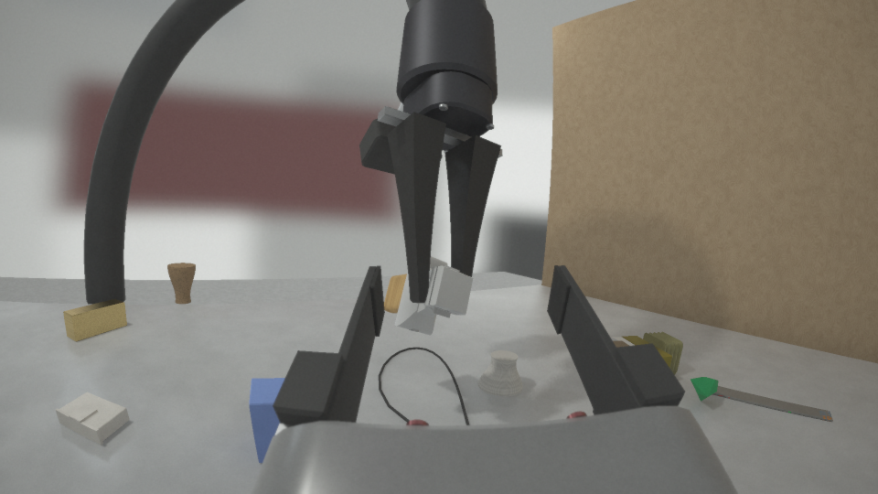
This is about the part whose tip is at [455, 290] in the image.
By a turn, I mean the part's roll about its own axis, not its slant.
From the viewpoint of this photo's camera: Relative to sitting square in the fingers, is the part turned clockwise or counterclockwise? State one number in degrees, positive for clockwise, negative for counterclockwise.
12
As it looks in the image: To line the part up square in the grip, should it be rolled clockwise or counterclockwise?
Counterclockwise
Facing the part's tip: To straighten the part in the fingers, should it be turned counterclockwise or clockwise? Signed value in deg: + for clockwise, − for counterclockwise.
-12
